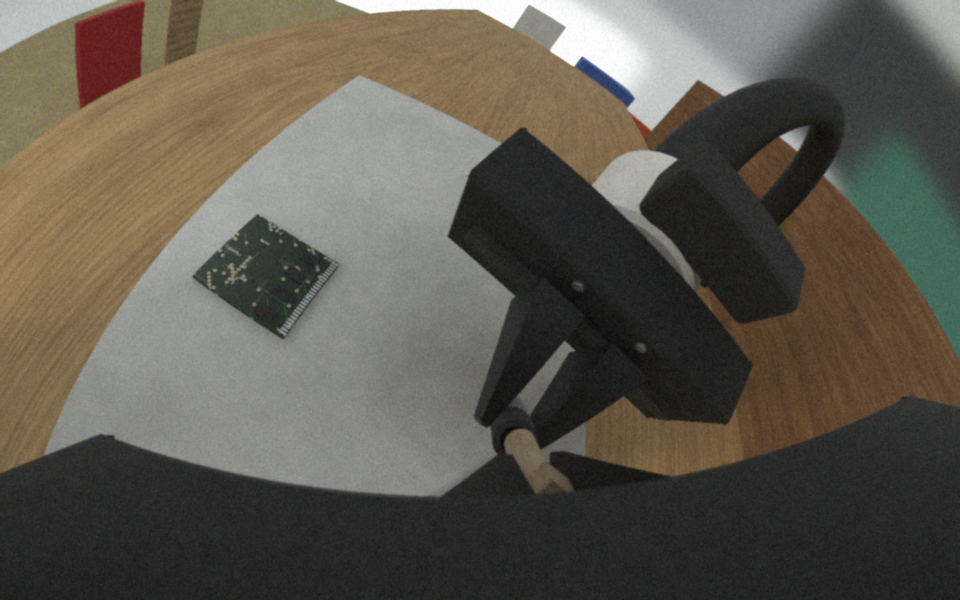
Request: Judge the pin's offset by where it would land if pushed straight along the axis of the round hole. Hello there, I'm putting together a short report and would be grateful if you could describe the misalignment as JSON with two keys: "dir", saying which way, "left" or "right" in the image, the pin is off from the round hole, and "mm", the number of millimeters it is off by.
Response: {"dir": "right", "mm": 1}
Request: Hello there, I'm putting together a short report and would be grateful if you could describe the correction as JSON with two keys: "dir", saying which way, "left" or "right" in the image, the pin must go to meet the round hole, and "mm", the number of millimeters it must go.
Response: {"dir": "left", "mm": 1}
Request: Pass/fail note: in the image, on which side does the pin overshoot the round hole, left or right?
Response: Right
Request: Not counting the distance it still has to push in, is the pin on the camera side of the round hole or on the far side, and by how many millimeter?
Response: On the far side, 1 mm.
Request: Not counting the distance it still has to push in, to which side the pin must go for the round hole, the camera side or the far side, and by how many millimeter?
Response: To the camera side, 1 mm.
